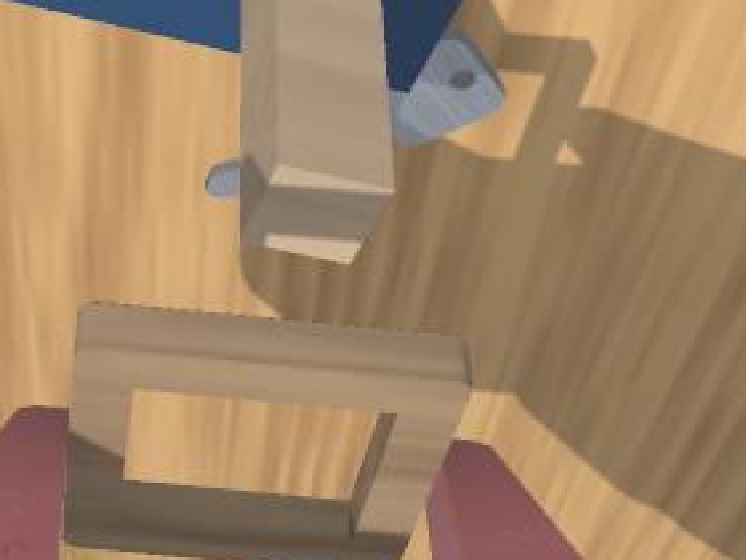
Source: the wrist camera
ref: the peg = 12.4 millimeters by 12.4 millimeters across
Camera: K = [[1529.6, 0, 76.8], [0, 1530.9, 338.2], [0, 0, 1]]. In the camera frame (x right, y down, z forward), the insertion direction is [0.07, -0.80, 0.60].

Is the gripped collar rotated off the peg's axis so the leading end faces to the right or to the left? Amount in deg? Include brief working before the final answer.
Leading end at (249, 425)
10 mm back along its center line: (247, 524)
If it were straight, that would be at (249, 525)
The difference has a component of 1.8 px to the left
At about 11.98 px/mm, that's 1.8 / 11.98 = 0.2 mm
Its rear end leans asin(0.2 / 10) = 1° that way, so its leading end points to the right
Final answer: 1 degree right
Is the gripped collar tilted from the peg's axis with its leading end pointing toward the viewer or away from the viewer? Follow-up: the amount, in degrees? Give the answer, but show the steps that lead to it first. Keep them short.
If it were straight, the gripped collar would be seen about 56° from end-on
It's seen about 56° from end-on
Its rear end leans 56 - 56 = 0°
Final answer: 0 degrees
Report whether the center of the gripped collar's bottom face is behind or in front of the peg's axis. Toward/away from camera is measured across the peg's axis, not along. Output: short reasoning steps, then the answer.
Leading end at (249, 425), peg at (315, 216)
Gap along the axis ≈ 31.7 mm
Pushed straight on, it lands at (250, 162)
Its miss has a component of 55.4 px toward the viewer
Scale that way ≈ 6.64 px/mm
Offset = 55.4 / 6.64 = 8.3 mm
Final answer: In front
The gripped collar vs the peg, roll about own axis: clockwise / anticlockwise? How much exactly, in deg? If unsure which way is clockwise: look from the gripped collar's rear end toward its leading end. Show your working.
Across its leading end, its midline runs from (71, 409) to (428, 442)
Matched to the peg, that would run from (76, 389) to (417, 461)
So it's rolled about 11° anticlockwise
Final answer: 11 degrees anticlockwise
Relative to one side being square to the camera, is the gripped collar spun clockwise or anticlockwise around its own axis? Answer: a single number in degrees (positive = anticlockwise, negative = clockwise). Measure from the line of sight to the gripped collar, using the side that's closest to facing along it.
-7
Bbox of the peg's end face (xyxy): [239, 164, 395, 264]
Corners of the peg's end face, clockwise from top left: (278, 164), (395, 190), (349, 264), (239, 241)
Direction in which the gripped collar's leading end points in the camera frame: [0.09, -0.79, 0.61]
